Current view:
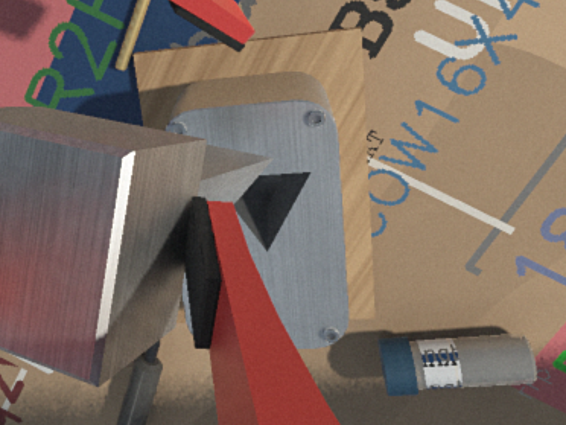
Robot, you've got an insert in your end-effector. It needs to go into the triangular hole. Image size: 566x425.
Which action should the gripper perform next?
Swing the insert's rear end 15 deg to the right and 15 deg further from the camera, pivoting on its leading end. Twist it 13 deg anticlockwise, as seen from its rear end. Move the insert 10.2 mm to the right and 17.2 mm further from the camera. Then slide it straight in.
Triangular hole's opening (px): (262, 201)
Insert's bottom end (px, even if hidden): (224, 174)
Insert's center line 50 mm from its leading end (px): (146, 199)
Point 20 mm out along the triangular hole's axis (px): (262, 232)
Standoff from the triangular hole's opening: 24.4 mm
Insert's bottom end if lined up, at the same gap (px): (262, 239)
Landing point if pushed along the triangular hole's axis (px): (228, 142)
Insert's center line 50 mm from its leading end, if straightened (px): (212, 271)
